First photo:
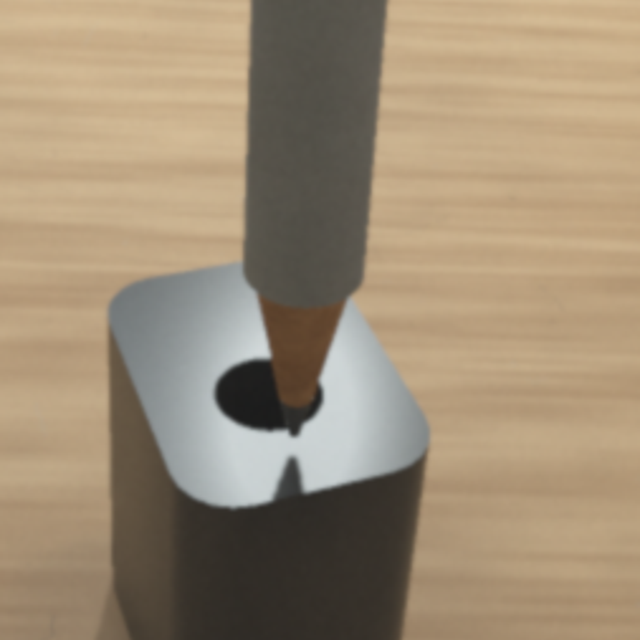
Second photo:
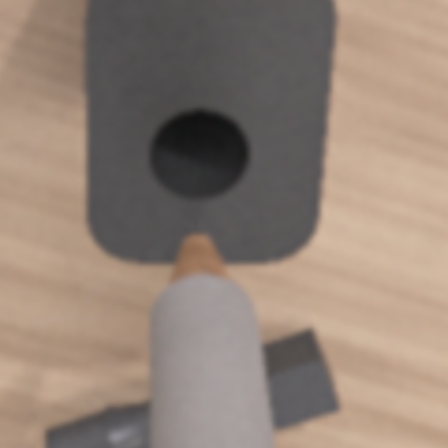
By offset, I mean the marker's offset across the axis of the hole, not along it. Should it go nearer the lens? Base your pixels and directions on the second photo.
Yes
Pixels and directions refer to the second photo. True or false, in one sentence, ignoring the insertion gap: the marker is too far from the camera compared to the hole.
True, it is too far from the camera.
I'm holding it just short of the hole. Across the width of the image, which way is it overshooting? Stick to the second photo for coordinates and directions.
To the left.
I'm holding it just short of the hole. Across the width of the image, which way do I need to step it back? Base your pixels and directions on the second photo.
To the right.
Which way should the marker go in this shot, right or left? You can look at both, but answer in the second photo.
It should go right.
